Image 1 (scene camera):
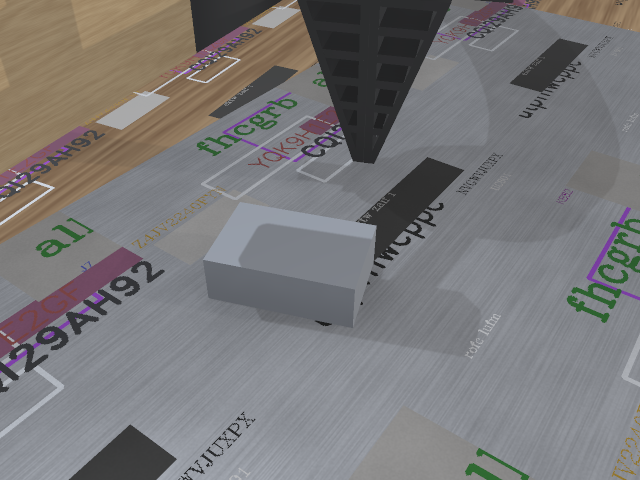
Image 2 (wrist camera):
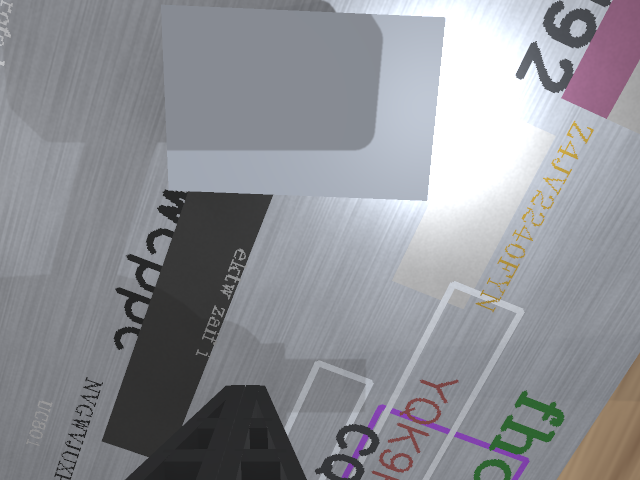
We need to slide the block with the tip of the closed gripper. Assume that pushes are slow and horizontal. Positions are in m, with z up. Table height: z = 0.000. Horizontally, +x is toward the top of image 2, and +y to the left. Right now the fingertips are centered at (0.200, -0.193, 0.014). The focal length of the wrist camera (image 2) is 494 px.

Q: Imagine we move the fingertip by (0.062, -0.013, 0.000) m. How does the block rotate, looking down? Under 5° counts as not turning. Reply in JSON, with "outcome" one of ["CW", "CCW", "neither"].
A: {"outcome": "neither"}
